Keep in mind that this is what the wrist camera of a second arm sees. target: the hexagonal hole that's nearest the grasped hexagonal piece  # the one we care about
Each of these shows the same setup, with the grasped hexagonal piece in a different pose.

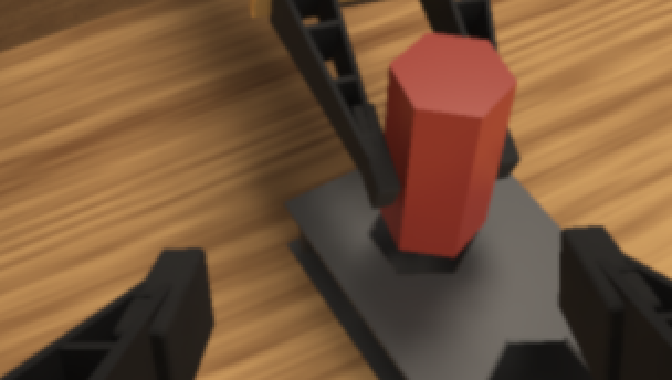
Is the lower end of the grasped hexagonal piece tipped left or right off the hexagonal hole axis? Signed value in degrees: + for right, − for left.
-1
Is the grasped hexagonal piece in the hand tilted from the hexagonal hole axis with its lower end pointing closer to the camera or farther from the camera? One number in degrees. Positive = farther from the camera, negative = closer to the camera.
0
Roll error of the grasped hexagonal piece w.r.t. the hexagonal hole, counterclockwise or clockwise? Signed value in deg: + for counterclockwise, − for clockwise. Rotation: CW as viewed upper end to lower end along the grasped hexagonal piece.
-10
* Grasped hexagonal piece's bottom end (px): [431, 215]

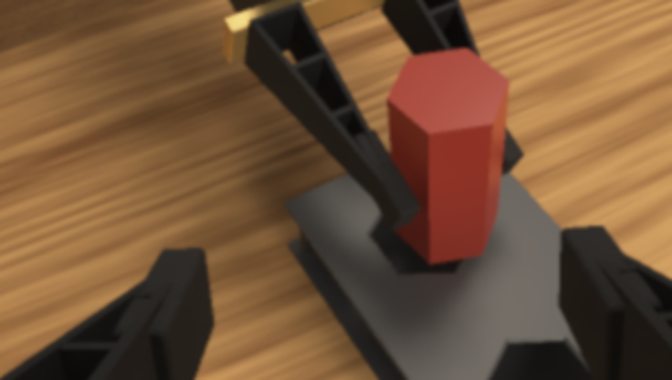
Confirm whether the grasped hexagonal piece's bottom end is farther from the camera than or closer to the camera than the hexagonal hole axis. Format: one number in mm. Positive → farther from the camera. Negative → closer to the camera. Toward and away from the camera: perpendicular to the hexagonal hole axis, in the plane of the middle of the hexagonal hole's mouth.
4.7
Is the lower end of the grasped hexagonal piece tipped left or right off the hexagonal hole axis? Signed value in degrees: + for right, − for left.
5
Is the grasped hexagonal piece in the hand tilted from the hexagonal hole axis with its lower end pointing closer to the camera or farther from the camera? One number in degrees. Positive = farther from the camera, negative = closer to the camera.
1
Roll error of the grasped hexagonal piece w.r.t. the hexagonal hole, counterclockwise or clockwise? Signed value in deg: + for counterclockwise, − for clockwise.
7
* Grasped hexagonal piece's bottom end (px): [446, 222]

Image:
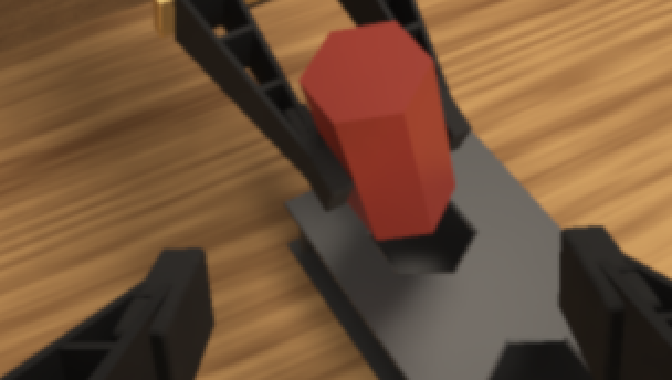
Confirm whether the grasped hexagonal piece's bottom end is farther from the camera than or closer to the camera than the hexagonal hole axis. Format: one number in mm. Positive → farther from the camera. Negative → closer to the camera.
0.4
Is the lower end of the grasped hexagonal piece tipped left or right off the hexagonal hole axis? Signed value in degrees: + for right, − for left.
10
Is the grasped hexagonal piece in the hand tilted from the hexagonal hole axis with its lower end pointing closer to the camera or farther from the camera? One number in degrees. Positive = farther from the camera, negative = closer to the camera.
9
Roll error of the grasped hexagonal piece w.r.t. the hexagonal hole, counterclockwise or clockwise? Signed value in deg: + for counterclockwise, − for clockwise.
1
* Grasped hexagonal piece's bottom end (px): [401, 194]

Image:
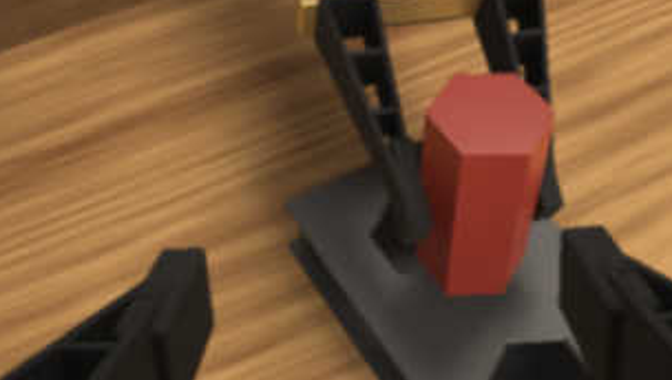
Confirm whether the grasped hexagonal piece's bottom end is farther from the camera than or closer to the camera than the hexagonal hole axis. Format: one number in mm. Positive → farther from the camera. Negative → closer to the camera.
-10.5
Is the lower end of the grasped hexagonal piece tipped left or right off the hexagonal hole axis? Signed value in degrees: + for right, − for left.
2
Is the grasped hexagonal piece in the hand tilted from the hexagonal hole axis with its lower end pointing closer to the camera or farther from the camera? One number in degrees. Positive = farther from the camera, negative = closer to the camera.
-2
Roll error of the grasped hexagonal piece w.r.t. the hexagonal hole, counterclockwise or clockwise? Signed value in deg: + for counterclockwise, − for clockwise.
-2
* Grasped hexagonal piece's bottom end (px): [470, 254]
